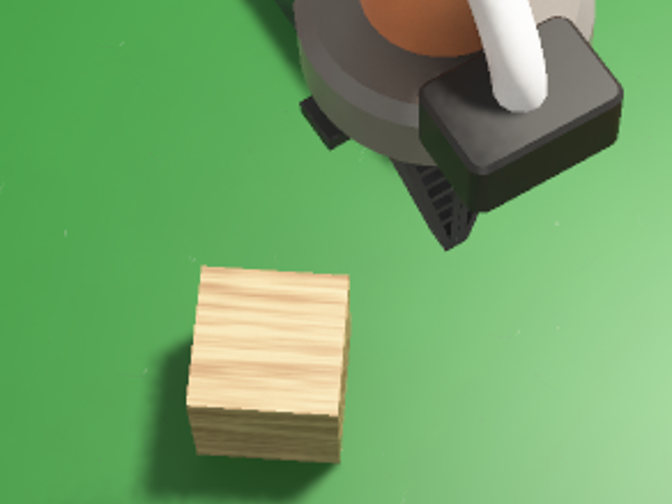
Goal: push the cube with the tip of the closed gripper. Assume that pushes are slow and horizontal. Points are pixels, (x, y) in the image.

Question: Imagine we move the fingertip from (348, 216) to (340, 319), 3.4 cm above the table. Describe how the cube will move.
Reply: It slides, and turns clockwise by about 15° (seen from above).
